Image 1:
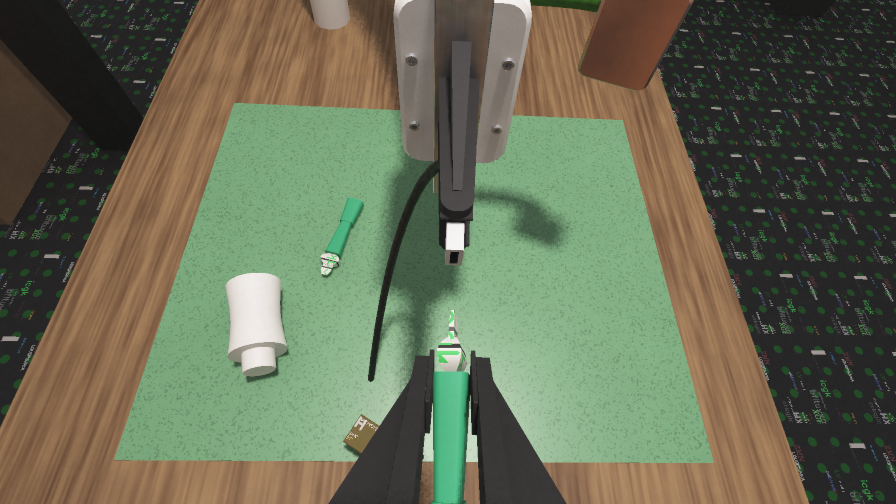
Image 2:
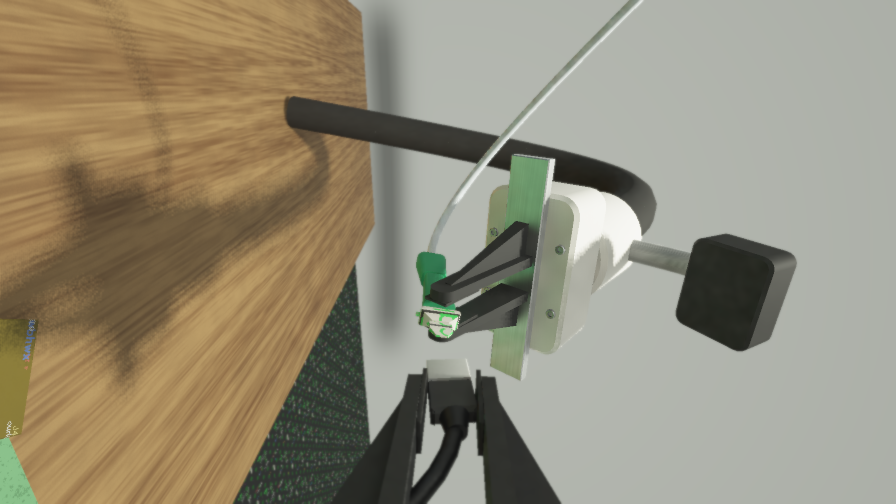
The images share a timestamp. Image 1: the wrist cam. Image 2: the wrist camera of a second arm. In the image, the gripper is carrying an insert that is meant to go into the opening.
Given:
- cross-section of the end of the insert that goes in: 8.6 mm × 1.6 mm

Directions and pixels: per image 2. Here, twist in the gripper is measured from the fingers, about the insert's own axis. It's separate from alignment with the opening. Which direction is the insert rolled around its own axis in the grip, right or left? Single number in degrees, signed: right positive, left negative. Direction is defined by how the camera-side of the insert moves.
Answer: 8
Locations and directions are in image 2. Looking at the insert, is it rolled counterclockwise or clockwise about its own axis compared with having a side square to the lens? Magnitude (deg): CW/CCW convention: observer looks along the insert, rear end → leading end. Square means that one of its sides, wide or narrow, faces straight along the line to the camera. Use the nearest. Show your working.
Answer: Across its leading end, its midline runs from [436, 335] to [448, 337]
Square to the camera, that would run from [436, 337] to [448, 335]
So it's rolled about 19° counterclockwise
Final answer: Counterclockwise, 19 deg
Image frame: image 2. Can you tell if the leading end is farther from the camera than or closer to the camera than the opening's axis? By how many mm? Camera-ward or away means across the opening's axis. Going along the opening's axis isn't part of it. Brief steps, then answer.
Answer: Image 2: leading end at [442, 336], opening at [446, 367]
Image 1: leading end at [453, 312], opening at [454, 257]
Let g be the gap along the axis, d the offset away from image 2's camera, and s the offset to the right in image 2
s ≈ 0.2 mm
In image 2 it looks 10.9 mm out along the axis: 0.56 g - 0.83 d = 10.9
In image 1 it looks 17.3 mm out along the axis: 0.92 g - 0.08 d - 0.39 s = 17.3
Solving: g = 18.9 mm, d = -0.4 mm
Final answer: Closer, 0.4 mm
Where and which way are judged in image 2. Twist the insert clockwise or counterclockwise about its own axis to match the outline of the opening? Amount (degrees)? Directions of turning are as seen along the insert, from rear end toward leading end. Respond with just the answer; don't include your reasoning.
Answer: Clockwise, 10 deg
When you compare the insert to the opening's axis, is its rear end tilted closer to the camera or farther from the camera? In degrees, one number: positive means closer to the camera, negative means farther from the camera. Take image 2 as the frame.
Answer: 0
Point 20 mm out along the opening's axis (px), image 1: [452, 315]
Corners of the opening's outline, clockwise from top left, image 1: [450, 251], [458, 252], [457, 263], [449, 263]
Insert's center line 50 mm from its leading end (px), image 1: [449, 490]
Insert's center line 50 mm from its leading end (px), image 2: [433, 282]
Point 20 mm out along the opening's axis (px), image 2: [441, 335]
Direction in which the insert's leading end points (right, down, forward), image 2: [0.09, 0.32, -0.94]
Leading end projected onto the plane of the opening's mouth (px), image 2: [446, 366]
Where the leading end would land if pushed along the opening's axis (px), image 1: [455, 257]
